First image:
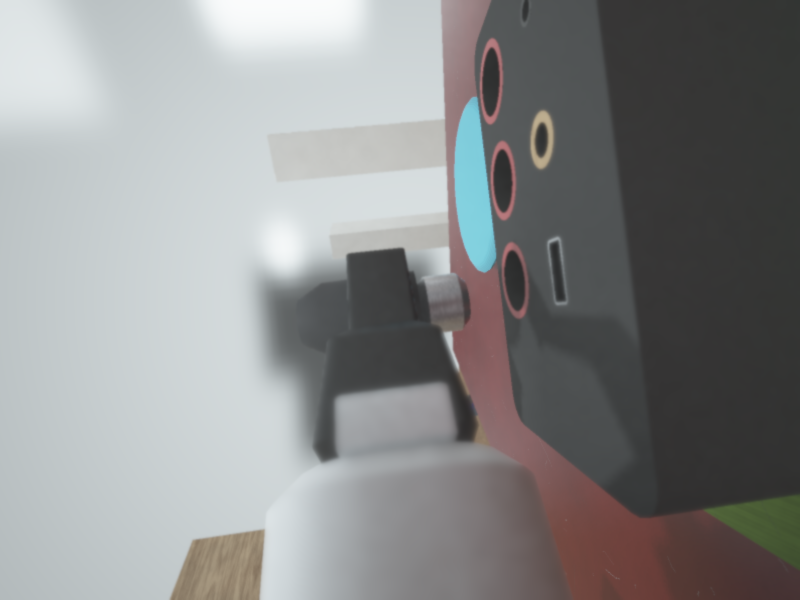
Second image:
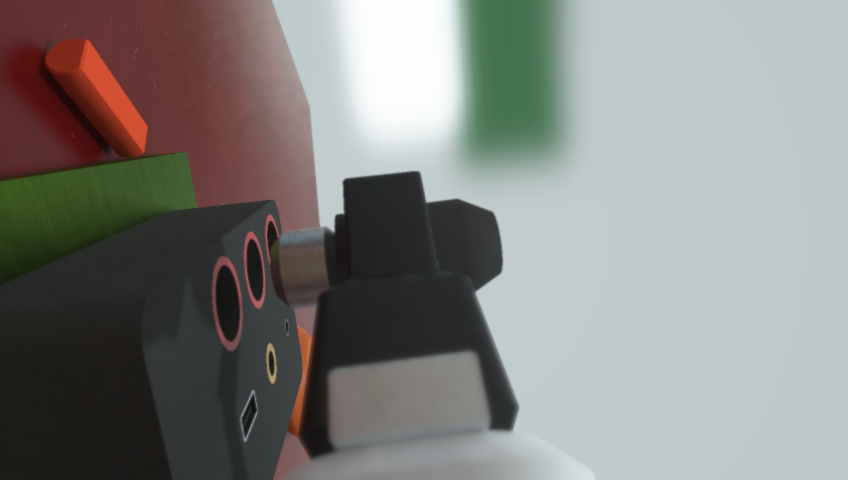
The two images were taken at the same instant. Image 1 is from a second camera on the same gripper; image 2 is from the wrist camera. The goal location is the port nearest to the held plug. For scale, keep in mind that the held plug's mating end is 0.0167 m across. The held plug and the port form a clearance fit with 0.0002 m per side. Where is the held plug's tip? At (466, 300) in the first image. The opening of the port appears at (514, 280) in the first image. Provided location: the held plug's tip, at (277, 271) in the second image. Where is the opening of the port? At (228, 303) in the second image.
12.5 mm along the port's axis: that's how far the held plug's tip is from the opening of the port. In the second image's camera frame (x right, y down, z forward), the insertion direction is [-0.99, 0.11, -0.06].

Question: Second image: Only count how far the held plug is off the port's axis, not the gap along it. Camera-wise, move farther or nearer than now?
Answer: Farther
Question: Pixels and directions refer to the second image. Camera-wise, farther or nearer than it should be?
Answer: Nearer
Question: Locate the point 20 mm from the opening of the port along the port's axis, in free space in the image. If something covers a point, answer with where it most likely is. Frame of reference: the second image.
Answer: (319, 292)
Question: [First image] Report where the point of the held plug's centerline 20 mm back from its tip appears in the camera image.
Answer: (397, 309)
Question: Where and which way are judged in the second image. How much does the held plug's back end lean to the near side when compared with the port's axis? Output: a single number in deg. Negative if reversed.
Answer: 1.4
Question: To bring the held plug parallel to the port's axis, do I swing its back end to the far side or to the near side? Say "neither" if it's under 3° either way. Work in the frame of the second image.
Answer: neither
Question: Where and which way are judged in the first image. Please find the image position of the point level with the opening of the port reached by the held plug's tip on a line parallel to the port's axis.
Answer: (508, 295)
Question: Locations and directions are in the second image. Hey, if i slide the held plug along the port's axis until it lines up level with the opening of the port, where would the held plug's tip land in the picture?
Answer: (217, 278)
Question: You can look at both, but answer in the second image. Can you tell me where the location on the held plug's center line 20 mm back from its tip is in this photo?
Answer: (371, 259)
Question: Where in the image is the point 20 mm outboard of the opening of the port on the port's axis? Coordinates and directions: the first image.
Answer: (442, 288)
